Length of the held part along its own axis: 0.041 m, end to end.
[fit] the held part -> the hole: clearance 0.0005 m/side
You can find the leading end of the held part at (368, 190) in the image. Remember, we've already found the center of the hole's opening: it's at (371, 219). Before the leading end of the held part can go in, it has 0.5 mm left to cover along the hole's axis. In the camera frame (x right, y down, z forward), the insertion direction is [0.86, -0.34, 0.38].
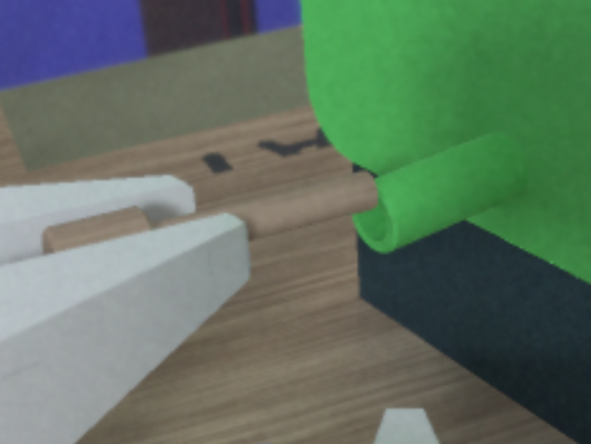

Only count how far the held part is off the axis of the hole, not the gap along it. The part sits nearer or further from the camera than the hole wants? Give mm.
Nearer, 3 mm.

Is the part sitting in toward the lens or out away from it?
in

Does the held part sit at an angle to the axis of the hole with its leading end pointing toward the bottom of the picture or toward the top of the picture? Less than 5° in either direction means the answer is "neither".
Down

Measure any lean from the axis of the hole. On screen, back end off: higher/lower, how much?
Higher, 7°
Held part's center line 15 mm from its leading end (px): (260, 217)
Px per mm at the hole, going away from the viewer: 4.1
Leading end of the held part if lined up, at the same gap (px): (368, 220)
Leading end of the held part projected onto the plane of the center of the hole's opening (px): (371, 188)
